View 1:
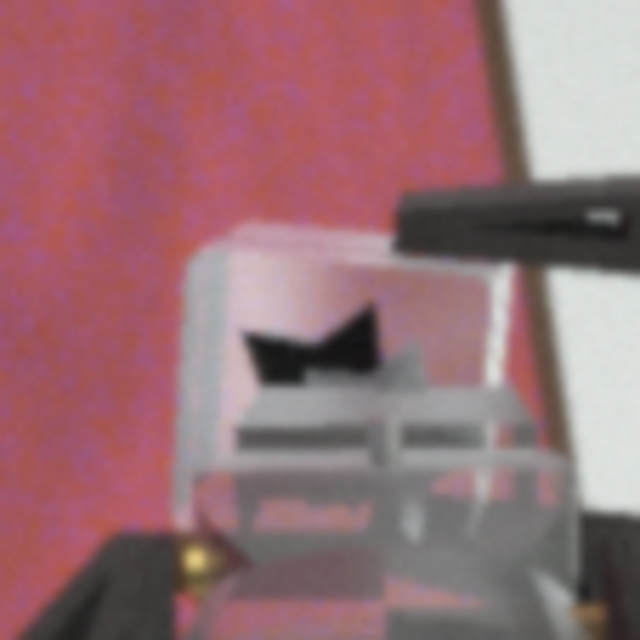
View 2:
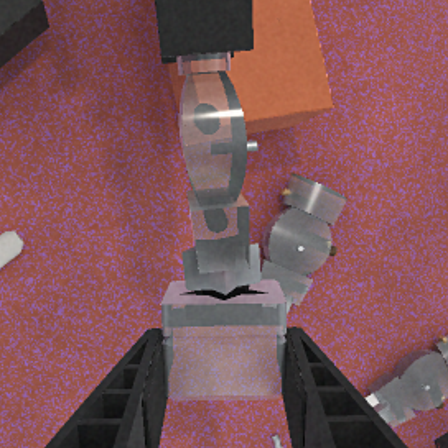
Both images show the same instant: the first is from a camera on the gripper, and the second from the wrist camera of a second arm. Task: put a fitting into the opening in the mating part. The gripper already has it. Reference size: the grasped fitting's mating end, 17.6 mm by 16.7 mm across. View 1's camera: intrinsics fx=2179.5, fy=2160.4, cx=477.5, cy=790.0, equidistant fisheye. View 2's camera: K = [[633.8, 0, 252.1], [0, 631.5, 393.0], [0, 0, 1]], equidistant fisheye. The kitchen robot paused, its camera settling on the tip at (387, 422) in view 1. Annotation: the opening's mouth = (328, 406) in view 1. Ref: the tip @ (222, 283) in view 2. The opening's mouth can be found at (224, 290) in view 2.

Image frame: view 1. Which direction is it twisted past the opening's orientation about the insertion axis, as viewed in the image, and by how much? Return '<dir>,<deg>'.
counterclockwise,5
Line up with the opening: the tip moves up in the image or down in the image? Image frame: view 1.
up
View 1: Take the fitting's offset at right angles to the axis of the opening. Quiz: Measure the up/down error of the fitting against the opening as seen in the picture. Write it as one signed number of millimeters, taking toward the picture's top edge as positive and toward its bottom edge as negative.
-0.8 mm
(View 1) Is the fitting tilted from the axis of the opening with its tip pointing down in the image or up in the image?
up
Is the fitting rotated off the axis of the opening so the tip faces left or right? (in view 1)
left
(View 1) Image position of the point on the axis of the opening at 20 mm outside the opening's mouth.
(293, 451)
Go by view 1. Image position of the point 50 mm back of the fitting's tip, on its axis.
(385, 619)
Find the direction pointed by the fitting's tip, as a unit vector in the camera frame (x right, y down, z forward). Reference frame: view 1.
[-0.04, -0.45, 0.89]
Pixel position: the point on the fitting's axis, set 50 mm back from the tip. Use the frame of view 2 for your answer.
(204, 69)
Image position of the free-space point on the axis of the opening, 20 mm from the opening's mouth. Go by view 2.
(223, 210)
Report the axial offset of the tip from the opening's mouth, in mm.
3.2 mm
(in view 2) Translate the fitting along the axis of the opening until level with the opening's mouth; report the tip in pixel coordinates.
(222, 296)
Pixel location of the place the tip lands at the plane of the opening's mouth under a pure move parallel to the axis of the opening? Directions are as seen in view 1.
(391, 415)
